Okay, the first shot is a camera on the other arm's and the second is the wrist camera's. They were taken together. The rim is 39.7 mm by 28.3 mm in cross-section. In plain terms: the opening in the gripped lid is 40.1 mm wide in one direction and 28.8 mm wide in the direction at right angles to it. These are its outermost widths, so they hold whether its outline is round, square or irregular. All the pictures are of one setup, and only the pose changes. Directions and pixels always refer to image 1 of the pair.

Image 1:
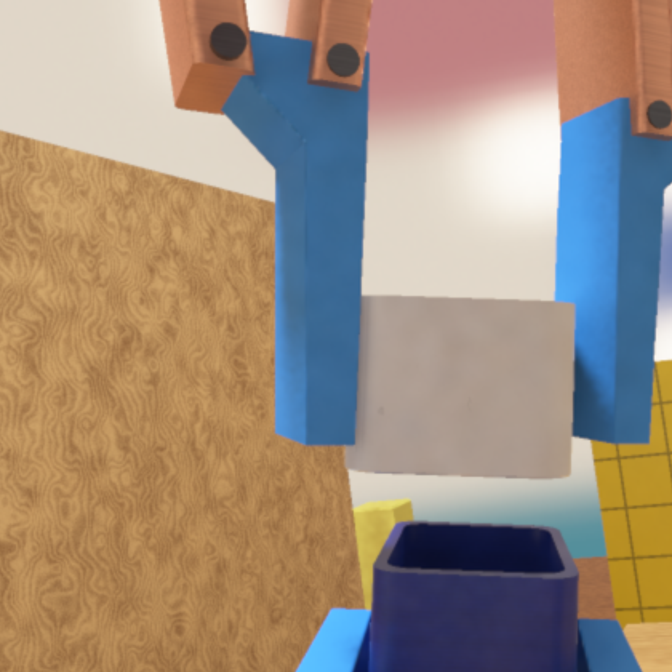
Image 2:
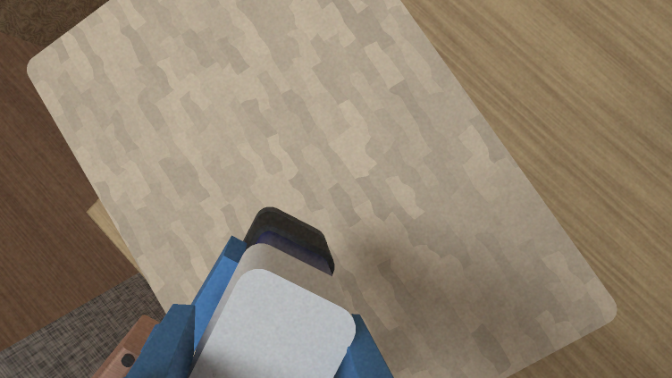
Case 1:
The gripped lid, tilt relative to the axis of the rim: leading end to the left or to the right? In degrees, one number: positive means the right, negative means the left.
0

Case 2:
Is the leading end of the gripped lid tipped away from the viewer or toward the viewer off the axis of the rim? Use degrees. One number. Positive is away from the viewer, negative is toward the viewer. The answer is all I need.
0

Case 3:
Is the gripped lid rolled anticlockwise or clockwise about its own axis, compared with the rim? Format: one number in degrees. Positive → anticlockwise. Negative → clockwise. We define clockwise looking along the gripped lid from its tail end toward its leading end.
1

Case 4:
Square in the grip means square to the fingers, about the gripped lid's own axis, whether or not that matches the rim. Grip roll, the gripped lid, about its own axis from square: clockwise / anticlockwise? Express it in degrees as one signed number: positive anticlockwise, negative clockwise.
-24

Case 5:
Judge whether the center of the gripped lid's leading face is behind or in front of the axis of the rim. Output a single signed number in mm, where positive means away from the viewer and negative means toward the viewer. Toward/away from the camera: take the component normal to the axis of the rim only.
2
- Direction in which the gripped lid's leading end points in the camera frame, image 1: [-0.03, 1.00, -0.07]
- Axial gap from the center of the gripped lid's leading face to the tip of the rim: 13 mm

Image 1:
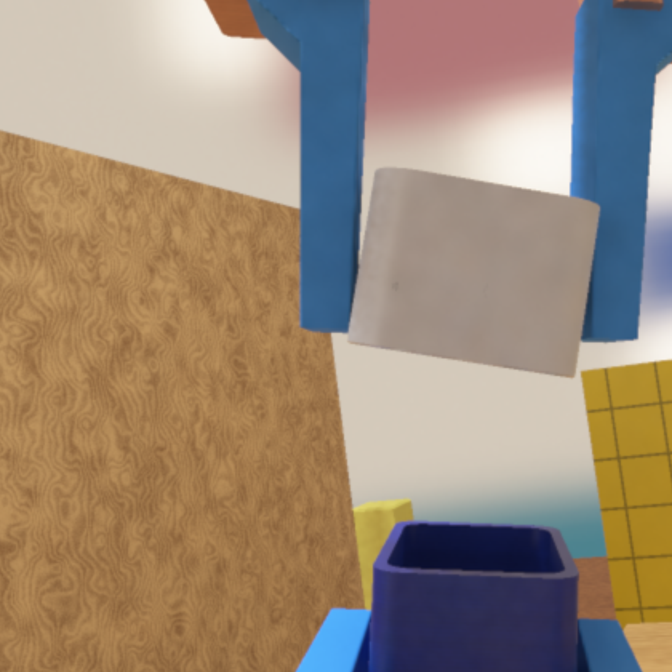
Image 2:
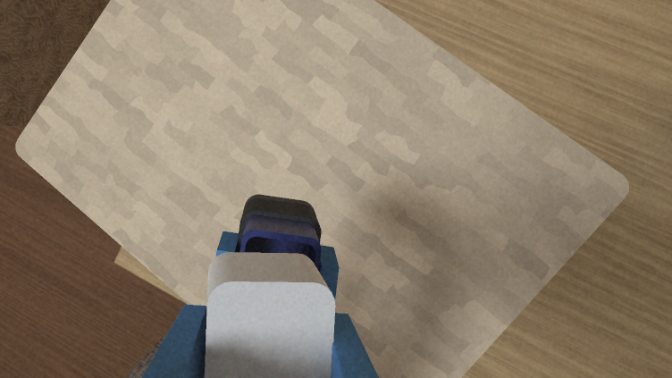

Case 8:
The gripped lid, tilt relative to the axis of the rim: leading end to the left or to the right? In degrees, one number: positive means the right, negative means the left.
-7

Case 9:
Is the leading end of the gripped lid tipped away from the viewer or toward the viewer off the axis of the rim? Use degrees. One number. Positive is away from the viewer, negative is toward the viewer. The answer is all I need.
0

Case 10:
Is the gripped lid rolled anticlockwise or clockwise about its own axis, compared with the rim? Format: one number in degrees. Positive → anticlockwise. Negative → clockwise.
5

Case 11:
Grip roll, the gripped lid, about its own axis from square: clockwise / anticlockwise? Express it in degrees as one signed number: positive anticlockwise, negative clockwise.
0

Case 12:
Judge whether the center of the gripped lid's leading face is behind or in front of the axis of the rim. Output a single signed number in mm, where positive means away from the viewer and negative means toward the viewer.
-1
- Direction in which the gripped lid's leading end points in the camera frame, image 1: [-0.15, 0.99, -0.06]
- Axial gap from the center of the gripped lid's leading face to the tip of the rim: 29 mm

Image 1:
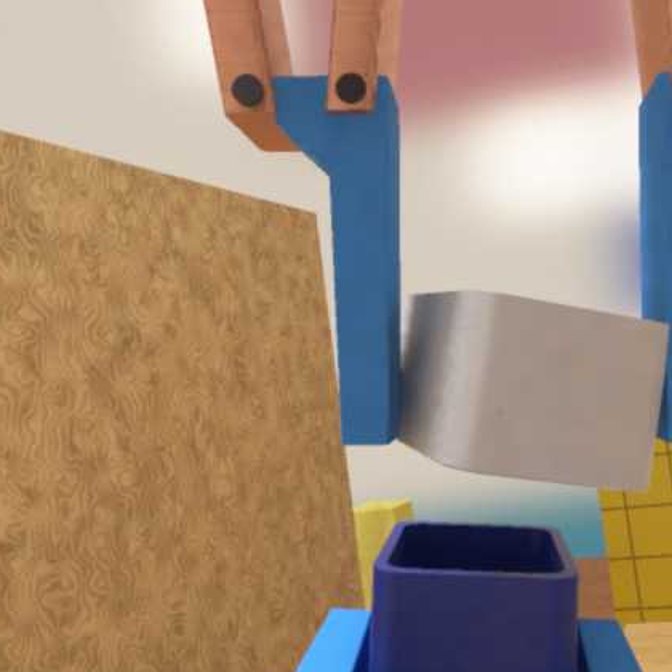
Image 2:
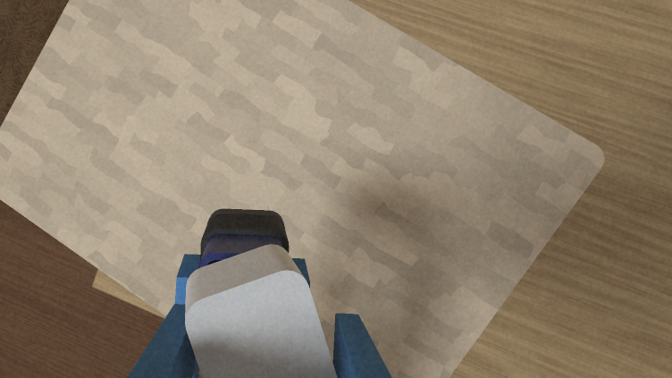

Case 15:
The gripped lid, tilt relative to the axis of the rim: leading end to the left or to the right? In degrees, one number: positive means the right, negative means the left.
-7

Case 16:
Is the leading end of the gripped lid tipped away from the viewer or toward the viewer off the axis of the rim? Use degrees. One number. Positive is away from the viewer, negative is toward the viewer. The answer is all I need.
0

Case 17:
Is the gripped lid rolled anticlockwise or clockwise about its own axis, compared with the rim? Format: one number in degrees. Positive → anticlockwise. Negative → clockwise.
20

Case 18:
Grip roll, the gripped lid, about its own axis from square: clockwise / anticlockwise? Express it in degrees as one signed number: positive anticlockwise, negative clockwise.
20

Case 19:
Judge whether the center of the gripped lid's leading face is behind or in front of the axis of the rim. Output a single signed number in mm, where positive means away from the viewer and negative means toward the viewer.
3
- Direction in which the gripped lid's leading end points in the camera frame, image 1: [-0.15, 0.99, -0.07]
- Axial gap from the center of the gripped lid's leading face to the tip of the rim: 13 mm

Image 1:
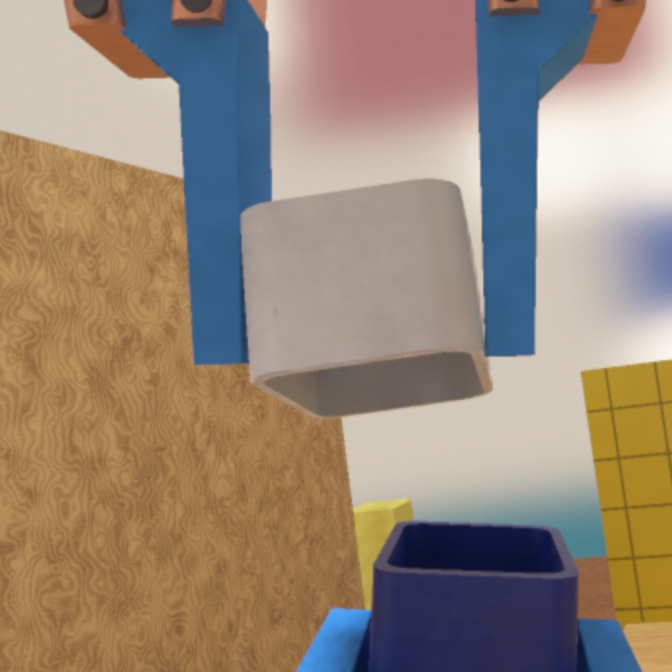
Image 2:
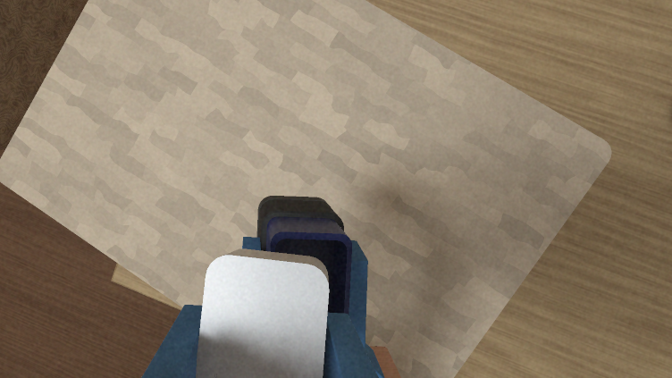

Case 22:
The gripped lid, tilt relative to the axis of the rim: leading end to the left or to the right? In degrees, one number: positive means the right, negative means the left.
9

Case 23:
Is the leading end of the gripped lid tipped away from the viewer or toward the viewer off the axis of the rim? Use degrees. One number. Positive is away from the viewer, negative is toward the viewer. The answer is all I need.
-12

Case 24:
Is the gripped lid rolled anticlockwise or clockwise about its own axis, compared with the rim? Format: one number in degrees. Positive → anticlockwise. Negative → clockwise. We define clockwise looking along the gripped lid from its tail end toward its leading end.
-3

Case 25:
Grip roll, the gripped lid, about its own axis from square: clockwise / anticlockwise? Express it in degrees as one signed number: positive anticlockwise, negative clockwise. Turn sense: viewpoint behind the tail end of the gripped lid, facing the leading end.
-3

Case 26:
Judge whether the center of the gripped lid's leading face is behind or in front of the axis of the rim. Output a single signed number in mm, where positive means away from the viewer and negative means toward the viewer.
-2
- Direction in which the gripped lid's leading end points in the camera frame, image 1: [0.13, 0.96, -0.27]
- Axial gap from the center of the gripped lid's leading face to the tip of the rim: 24 mm
